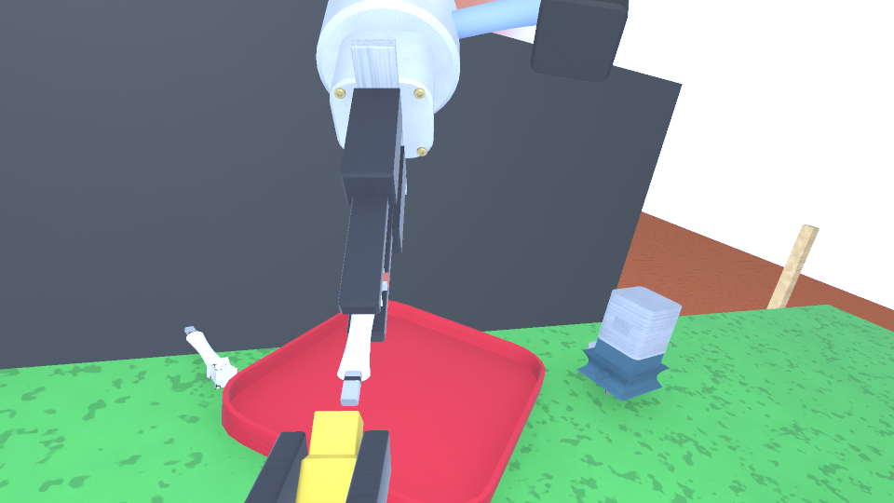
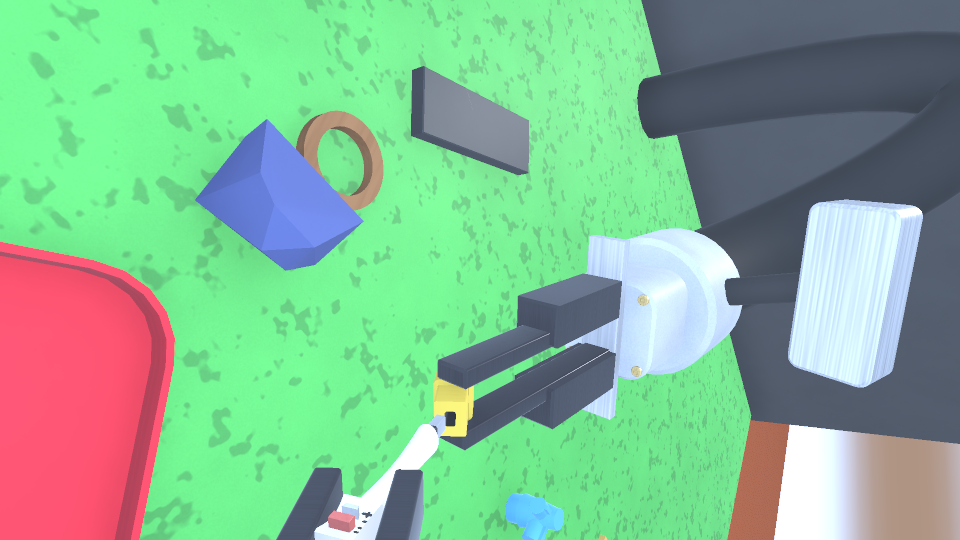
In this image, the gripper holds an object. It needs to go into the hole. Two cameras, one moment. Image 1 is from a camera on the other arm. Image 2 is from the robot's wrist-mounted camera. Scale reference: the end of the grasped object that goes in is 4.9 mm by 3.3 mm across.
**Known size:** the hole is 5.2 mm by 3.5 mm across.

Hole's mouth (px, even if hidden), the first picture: (339, 417)
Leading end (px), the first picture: (349, 402)
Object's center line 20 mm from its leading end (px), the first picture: (357, 350)
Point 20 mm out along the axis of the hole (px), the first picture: (347, 351)
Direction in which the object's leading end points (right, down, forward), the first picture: [0.02, 0.60, -0.80]
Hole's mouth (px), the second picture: (450, 419)
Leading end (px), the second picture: (440, 422)
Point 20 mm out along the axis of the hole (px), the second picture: (444, 454)
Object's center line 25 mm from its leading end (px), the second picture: (404, 467)
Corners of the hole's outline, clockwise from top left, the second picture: (444, 411), (455, 411), (455, 426), (444, 426)
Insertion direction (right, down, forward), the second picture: [0.03, -0.24, 0.97]
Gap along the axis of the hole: 5 mm
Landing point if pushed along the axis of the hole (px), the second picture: (442, 413)
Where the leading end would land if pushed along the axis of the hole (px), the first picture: (347, 420)

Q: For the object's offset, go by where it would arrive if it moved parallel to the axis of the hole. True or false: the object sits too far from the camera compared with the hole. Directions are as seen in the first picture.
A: True

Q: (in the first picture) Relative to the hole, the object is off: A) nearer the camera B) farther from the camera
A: B

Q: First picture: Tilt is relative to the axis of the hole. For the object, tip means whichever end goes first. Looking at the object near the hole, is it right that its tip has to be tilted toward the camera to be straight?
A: No

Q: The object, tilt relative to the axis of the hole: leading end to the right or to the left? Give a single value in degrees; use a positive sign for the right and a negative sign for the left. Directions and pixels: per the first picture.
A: -3

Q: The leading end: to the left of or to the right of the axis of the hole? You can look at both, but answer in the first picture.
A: Right

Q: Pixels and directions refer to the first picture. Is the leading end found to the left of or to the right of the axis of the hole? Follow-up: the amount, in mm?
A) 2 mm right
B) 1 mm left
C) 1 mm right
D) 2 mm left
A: A

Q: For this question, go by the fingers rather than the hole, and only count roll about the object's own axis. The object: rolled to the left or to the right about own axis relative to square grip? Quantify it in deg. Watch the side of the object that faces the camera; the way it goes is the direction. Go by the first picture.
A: 0°

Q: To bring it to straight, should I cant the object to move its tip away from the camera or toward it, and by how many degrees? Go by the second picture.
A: Tip away from the camera, 3°
